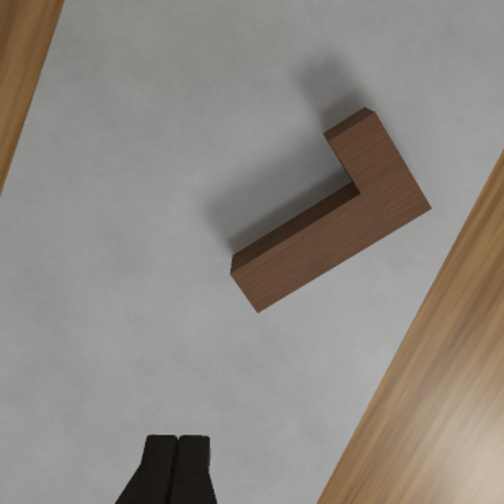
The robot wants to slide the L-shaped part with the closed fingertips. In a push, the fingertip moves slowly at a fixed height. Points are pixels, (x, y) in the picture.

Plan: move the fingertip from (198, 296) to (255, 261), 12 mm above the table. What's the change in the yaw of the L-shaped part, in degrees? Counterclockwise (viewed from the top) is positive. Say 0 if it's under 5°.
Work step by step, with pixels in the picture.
In the picture, it goes mostly right.
The center of mass is at (334, 214).
The push's line passes through the center of mass.
Pushing right, through the center of mass, slides it with almost no turn.
Answer: 0
